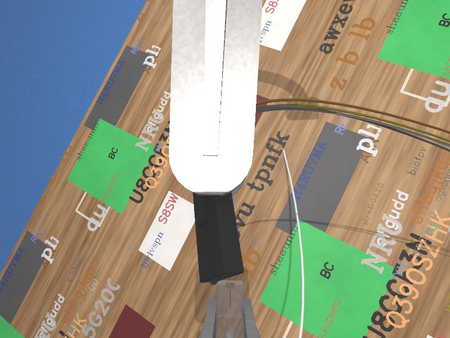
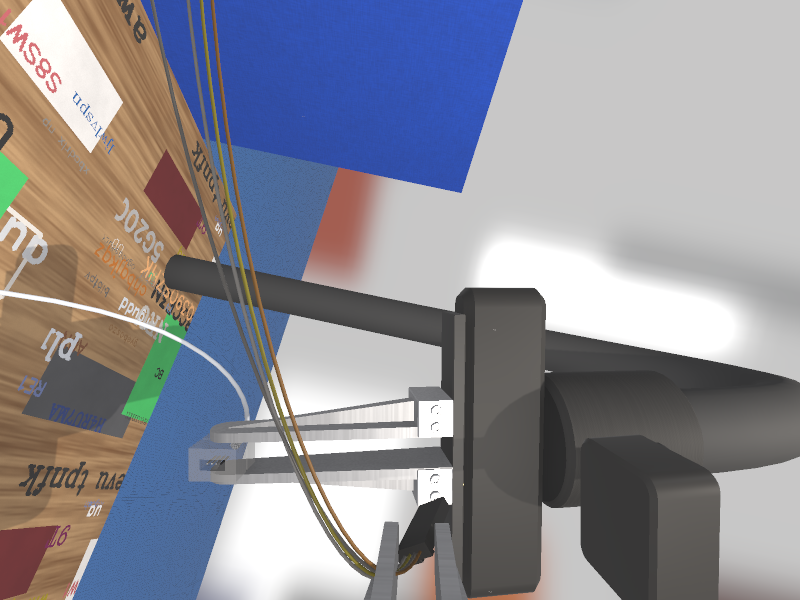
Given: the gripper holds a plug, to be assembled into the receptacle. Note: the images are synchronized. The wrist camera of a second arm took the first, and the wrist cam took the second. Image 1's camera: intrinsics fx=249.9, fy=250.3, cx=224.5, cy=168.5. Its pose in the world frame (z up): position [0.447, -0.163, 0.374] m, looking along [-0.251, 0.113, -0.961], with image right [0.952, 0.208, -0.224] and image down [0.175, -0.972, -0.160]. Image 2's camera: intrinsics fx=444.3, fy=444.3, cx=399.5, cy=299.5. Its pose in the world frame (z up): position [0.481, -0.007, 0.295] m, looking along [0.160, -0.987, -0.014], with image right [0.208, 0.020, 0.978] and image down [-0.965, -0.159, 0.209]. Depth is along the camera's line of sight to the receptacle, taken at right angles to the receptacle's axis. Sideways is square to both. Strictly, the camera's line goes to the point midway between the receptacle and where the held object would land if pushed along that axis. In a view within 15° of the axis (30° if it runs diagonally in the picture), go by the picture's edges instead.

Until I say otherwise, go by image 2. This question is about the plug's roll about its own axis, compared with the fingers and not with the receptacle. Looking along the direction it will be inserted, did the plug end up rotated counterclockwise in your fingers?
Yes
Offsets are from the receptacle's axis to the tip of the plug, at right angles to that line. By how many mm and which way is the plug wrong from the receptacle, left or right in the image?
86 mm right
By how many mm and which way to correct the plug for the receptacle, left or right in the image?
86 mm left
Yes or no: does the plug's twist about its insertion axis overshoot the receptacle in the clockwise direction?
No
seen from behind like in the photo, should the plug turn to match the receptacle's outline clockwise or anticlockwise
clockwise
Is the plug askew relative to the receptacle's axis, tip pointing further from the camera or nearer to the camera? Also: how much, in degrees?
Nearer, 16°
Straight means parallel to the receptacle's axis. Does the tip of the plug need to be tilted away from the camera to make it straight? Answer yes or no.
yes
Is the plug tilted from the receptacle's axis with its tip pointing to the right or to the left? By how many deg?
Right, 12°
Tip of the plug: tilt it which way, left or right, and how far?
12° to the left
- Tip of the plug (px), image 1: (220, 278)
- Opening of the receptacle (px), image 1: (230, 285)
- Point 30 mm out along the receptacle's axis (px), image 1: (230, 230)
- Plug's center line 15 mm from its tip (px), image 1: (212, 209)
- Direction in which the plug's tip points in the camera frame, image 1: [0.13, 0.87, -0.48]
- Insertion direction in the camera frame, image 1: [-0.01, 0.98, -0.18]
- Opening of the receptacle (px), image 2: (212, 465)
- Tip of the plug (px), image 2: (434, 505)
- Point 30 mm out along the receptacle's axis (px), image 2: (174, 499)
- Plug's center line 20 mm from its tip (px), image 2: (417, 543)
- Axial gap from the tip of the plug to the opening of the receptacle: 26 mm
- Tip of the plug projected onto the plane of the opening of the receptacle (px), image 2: (432, 475)
